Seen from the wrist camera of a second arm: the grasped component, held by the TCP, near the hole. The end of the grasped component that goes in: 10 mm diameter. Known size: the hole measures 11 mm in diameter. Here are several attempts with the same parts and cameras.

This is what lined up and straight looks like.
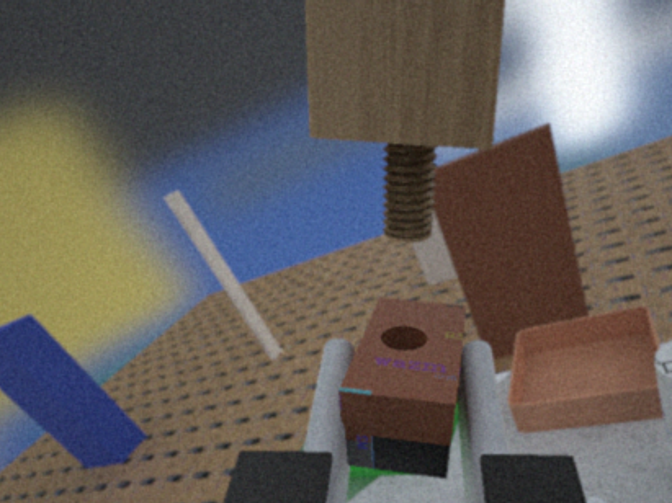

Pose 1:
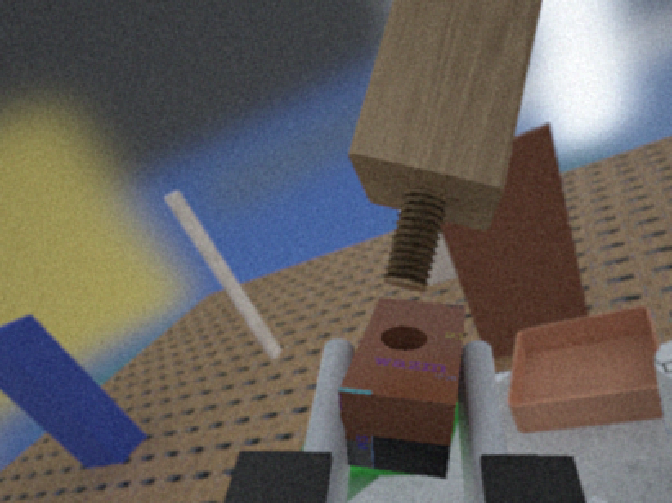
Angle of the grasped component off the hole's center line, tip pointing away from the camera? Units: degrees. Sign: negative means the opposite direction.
-32
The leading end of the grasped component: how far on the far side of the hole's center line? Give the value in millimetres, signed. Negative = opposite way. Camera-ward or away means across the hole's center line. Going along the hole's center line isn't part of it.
-2.3
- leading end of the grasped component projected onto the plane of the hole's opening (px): [402, 343]

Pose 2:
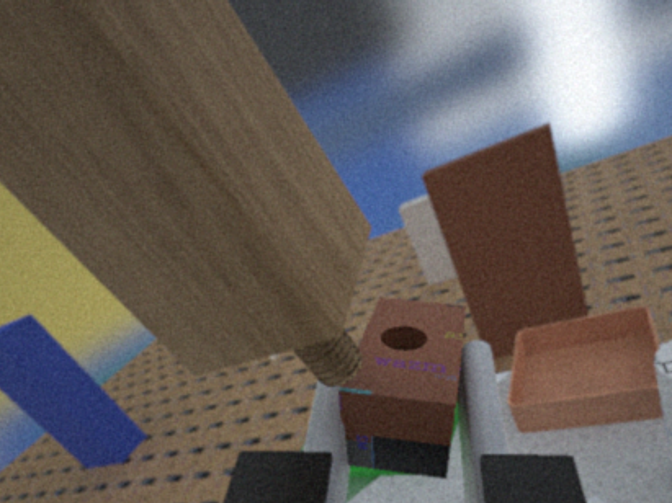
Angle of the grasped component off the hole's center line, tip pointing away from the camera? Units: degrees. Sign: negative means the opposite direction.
9
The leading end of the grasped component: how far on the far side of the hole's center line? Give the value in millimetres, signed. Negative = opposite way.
-18.2
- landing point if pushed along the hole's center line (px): [342, 386]

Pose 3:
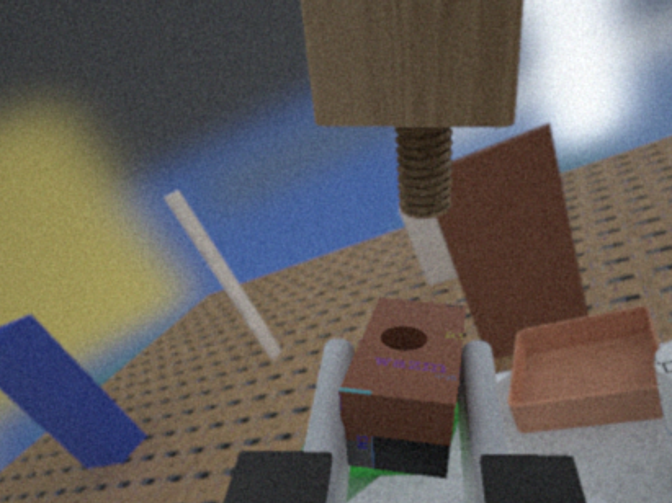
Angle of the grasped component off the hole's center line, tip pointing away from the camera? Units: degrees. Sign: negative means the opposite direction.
10
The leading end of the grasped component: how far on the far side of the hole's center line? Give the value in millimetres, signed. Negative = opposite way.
-1.7
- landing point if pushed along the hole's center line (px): [417, 342]
